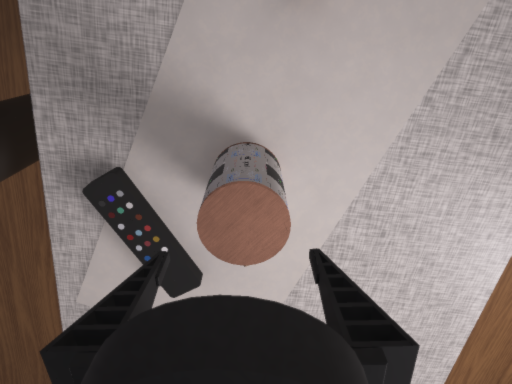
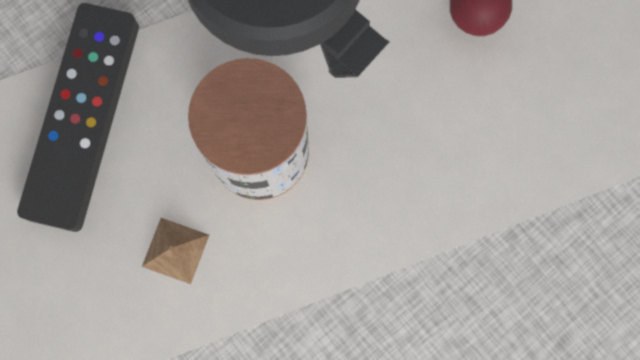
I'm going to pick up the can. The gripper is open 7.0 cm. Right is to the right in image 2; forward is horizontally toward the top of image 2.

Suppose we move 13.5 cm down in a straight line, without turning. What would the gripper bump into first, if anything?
Nothing
